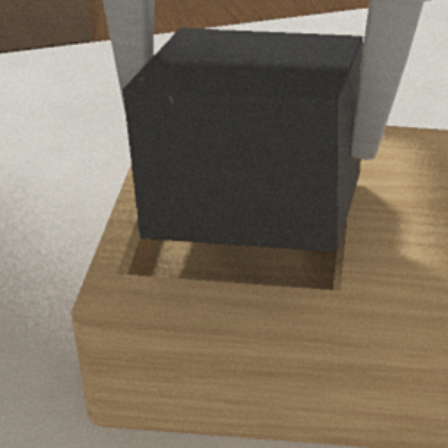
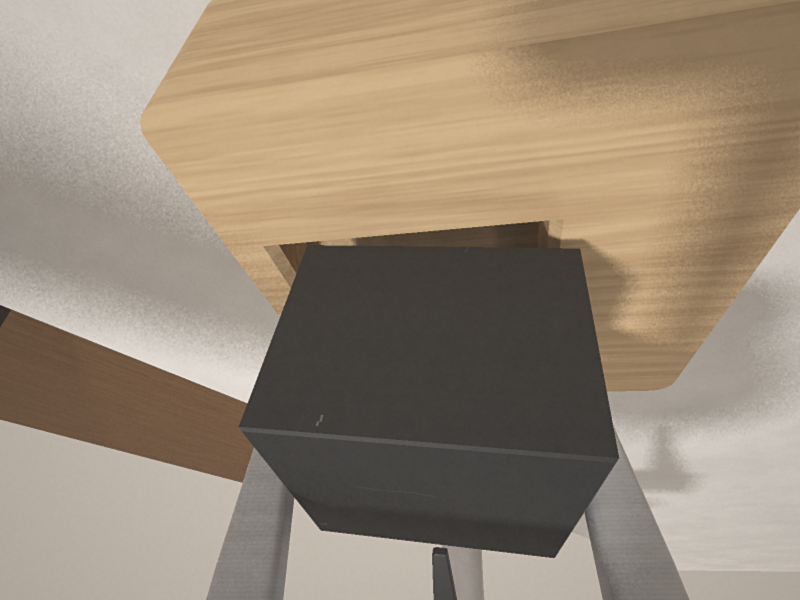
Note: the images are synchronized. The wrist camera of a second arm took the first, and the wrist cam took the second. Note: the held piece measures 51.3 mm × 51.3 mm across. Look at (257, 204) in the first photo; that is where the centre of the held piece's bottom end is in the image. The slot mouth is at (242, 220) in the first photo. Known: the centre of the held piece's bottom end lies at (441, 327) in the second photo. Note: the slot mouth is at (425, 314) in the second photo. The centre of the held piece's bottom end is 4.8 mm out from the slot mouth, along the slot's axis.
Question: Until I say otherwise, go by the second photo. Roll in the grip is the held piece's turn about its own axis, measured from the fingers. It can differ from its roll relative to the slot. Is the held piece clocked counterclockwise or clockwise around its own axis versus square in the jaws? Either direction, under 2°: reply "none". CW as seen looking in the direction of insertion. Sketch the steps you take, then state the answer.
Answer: Across its leading end, its midline runs from (334, 323) to (557, 332)
Square in the fingers, that would run from (333, 321) to (556, 334)
So it's rolled about 1° counterclockwise
=> none
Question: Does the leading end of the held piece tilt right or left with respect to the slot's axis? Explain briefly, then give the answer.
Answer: Leading end at (441, 327)
30 mm back along its center line: (430, 454)
If it were straight, that would be at (441, 461)
The difference has a component of 10.7 px left
At about 5.25 px/mm, that's 10.7 / 5.25 = 2.0 mm
Its rear end leans asin(2.0 / 30) = 4° that way, so its leading end points right
=> right
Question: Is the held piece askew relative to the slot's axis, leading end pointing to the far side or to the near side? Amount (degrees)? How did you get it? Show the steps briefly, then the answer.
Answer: If it were straight, the held piece would be seen about 60° from end-on
It's seen about 53° from end-on
Its rear end leans 60 - 53 = 7° to the near side, so its leading end points to the far side
=> far side, 7°
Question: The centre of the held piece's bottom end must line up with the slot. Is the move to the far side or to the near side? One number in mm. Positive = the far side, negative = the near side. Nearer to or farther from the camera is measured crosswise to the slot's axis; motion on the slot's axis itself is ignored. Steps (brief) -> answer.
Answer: The second photo: leading end at (441, 327), slot at (425, 314)
The first photo: leading end at (257, 204), slot at (242, 220)
Let g be the gap along the axis, d the offset away from the second photo's camera, and s the offset to the right in the second photo
s ≈ 3.8 mm
In the second photo it looks 3.1 mm out along the axis: 0.85 g + 0.53 d - 0.01 s = 3.1
In the first photo it looks 4.5 mm out along the axis: 0.84 g - 0.53 d - 0.14 s = 4.5
Solving: g = 4.8 mm, d = -1.8 mm
=> 1.8
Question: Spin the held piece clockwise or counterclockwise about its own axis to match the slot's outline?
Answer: counterclockwise
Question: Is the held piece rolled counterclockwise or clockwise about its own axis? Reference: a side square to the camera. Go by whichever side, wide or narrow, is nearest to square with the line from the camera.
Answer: counterclockwise
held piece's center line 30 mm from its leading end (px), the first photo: (252, 96)
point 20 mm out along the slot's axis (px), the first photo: (241, 156)
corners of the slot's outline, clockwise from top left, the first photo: (163, 164), (344, 177), (333, 285), (125, 270)
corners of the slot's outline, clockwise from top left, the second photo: (276, 251), (551, 227), (535, 360), (348, 366)
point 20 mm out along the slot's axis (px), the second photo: (423, 392)
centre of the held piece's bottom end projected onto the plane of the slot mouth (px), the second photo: (441, 310)
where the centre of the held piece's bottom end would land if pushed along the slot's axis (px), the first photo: (257, 219)
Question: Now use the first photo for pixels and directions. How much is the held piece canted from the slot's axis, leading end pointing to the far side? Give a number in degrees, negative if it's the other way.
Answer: -8
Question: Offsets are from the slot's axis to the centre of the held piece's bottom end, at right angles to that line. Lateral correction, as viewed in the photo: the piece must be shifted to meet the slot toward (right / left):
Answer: Left
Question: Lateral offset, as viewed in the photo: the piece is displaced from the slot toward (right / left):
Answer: Right
